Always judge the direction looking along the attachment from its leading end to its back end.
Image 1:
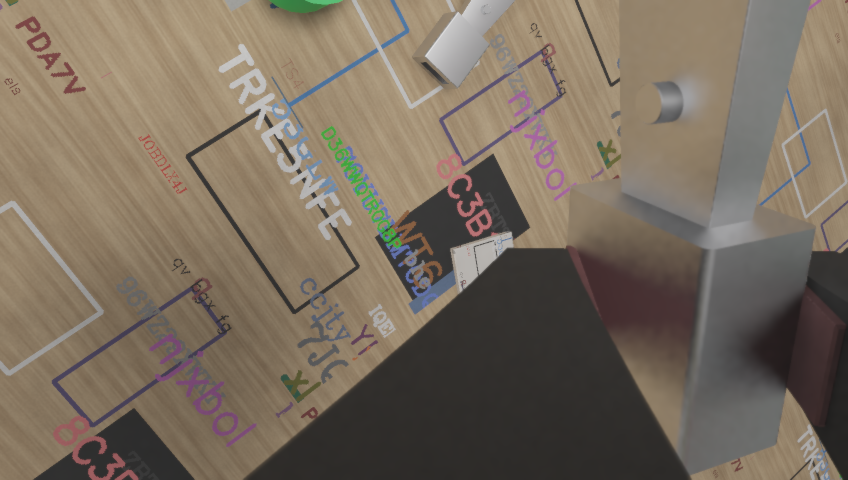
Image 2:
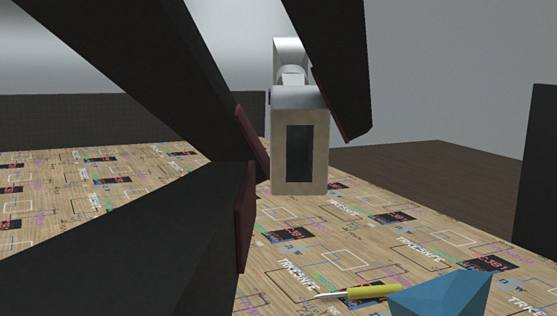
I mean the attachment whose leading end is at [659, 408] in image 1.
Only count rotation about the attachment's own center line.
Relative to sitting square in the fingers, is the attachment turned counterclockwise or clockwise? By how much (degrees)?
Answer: clockwise, 27°
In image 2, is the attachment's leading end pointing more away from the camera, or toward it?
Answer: toward
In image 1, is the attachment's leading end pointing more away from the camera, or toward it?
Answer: away
